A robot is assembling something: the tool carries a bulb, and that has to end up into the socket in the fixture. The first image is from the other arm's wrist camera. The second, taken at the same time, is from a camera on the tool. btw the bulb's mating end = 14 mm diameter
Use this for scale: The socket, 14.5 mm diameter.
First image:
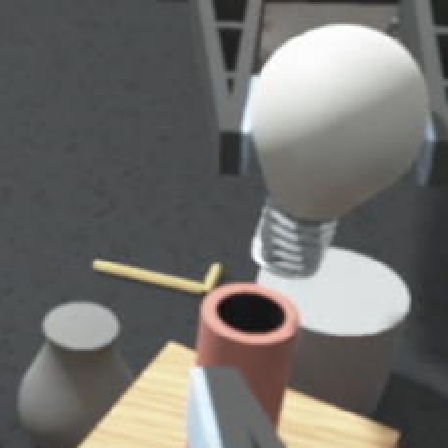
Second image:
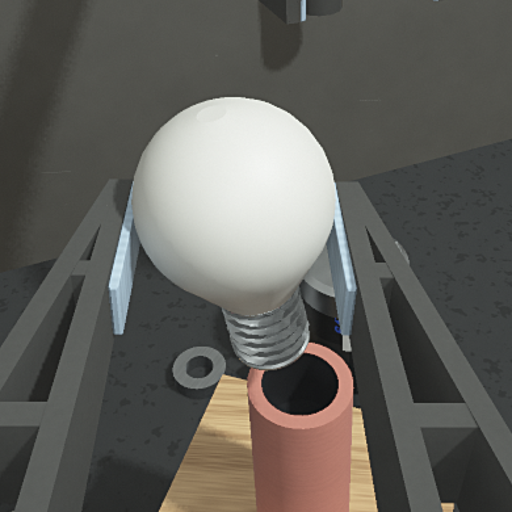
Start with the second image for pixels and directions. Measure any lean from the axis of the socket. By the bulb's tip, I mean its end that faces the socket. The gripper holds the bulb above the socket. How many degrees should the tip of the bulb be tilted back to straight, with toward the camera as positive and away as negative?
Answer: +1.5°
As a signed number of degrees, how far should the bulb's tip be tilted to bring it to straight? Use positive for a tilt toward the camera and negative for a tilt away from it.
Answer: +1.5°
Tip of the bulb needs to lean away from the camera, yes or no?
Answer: No
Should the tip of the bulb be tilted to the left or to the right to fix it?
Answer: The tip should be tilted to the left.
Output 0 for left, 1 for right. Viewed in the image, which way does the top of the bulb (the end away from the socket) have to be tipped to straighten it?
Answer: 1
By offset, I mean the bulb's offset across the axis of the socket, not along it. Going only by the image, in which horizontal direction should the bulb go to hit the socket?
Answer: Rightward
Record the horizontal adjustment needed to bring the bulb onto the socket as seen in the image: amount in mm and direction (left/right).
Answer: 4.8 mm right
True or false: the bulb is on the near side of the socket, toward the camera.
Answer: True
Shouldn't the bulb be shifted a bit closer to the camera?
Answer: No
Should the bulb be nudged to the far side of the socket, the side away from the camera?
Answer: Yes
